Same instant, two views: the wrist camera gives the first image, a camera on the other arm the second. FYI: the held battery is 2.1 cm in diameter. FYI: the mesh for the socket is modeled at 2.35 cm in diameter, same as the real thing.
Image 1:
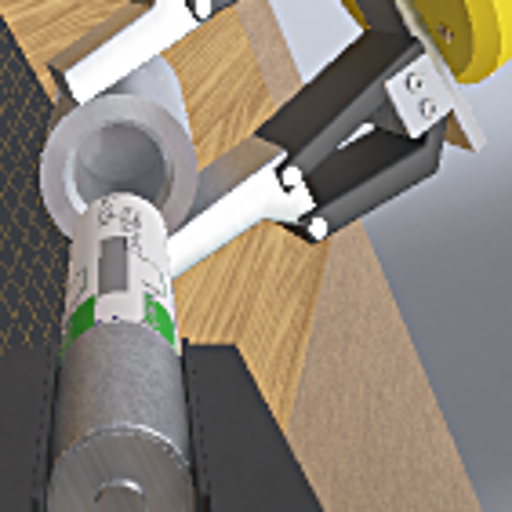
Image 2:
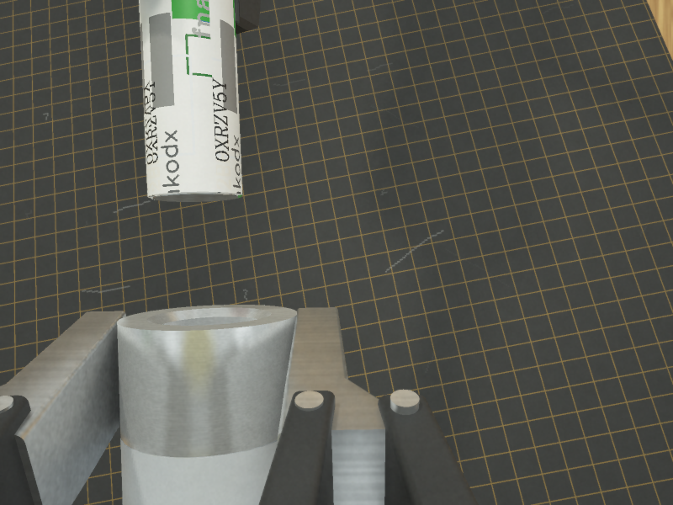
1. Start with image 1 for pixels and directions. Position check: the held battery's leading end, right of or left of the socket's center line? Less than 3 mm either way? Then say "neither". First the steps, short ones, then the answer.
Tip at (120, 240), socket at (119, 174)
Gap along the axis ≈ 26.9 mm
Pushed straight in, it lands at (119, 187)
Its miss has a component of 0.6 px right
Scale that way ≈ 4.0 px/mm
Offset = 0.6 / 4.0 = 0.2 mm
Final answer: neither
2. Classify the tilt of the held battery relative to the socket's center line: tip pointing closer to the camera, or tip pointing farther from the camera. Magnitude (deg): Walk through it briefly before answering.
Tip at (120, 240)
50 mm back along its center line: (120, 400)
If it were straight, that would be at (120, 393)
The difference has a component of 7.5 px farther from the camera
At about 6.34 px/mm, that's 7.5 / 6.34 = 1.2 mm
Its back end leans asin(1.2 / 50) = 1° that way, so its tip points closer to the camera
Final answer: Closer, 1°
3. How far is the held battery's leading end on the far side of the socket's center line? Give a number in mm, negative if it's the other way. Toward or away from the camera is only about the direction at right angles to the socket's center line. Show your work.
Image 1: tip at (120, 240), socket at (119, 174)
Image 2: tip at (196, 198), socket at (210, 315)
Let g be the gap along the axis, d the offset away from image 1's camera, and s the offset to the right in image 1
s ≈ 0.2 mm
In image 1 it looks 13.3 mm out along the axis: 0.38 g + 0.93 d = 13.3
In image 2 it looks 26.9 mm out along the axis: 0.99 g + 0.09 d - 0.1 s = 26.9
Solving: g = 26.9 mm, d = 3.3 mm
Final answer: 3.3
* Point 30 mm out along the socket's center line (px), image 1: (119, 232)
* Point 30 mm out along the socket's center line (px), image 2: (207, 183)
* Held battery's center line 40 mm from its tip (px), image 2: (188, 22)
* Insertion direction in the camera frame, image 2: [0.02, 1.00, 0.03]
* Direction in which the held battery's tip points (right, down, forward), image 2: [0.04, 1.00, 0.01]
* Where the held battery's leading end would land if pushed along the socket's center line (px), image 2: (199, 314)
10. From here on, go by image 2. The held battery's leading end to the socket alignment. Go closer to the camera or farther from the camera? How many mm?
Closer, 2.1 mm
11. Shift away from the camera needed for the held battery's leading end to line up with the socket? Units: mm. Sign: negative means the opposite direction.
-2.1
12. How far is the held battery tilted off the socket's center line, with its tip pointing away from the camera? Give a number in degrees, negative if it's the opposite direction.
-1
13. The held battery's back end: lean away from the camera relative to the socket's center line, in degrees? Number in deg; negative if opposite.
1
